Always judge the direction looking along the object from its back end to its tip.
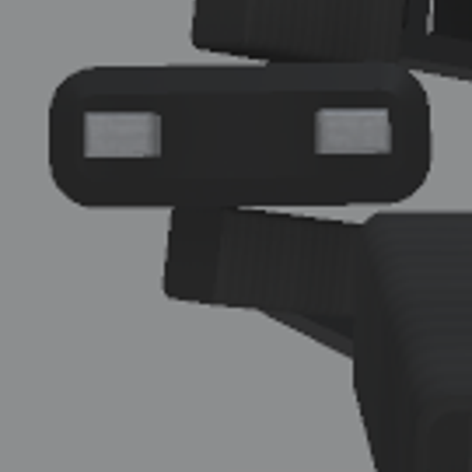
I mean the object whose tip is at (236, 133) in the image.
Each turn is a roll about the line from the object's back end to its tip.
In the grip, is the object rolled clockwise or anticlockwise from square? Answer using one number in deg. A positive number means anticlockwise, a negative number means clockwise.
-8

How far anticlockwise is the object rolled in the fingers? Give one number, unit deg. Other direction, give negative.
-8
